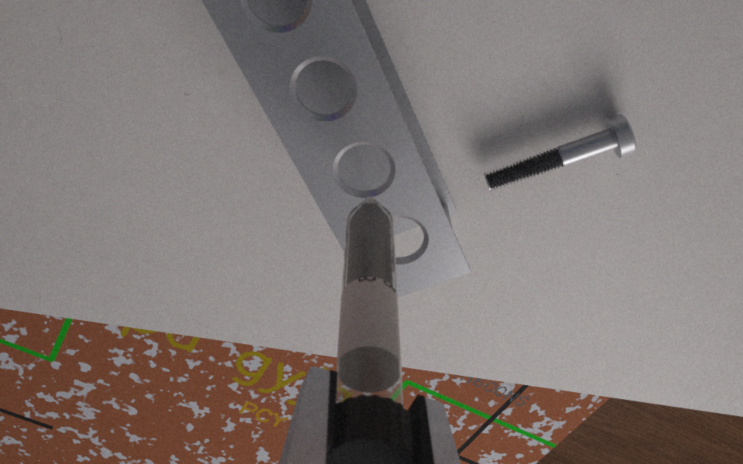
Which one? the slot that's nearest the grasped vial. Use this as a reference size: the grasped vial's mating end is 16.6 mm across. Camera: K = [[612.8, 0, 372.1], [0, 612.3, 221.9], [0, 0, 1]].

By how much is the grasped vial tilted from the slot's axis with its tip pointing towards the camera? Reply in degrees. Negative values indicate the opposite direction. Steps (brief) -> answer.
If it were straight, the grasped vial would be seen about 29° from end-on
It's seen about 31° from end-on
Its back end leans 31 - 29 = 2° away from the camera, so its tip points towards the camera
So: 2
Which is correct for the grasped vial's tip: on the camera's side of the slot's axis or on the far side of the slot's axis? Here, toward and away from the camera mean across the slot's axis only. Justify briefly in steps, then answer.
Tip at [370, 201], slot at [364, 170]
Gap along the axis ≈ 12.3 mm
Pushed straight in, it lands at [370, 186]
Its miss has a component of 15.3 px away from the camera
Scale that way ≈ 2.31 px/mm
Offset = 15.3 / 2.31 = 6.6 mm
So: Far side
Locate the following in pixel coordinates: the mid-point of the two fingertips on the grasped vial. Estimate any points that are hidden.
[372, 392]
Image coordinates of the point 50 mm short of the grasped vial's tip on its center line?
[369, 286]
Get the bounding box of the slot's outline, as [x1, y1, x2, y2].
[337, 146, 390, 193]
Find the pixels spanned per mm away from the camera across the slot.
2.3
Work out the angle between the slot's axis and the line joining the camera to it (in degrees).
26 degrees
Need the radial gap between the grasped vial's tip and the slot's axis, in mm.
7.1 mm
